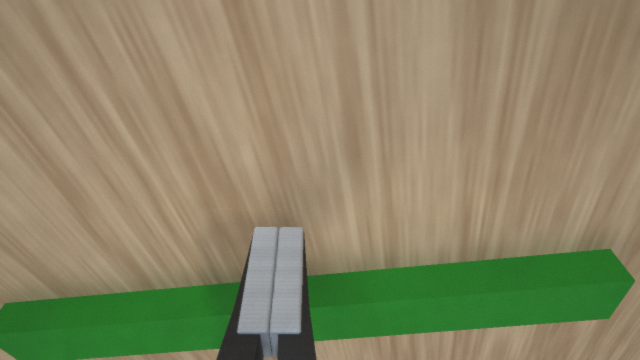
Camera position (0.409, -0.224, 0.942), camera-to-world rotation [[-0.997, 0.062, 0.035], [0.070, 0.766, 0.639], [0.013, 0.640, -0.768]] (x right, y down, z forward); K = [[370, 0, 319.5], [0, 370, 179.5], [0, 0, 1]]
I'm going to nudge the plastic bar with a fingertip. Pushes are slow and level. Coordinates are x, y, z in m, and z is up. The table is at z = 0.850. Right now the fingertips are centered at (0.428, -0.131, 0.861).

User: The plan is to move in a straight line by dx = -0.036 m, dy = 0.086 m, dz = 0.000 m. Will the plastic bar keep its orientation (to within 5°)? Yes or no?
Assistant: No
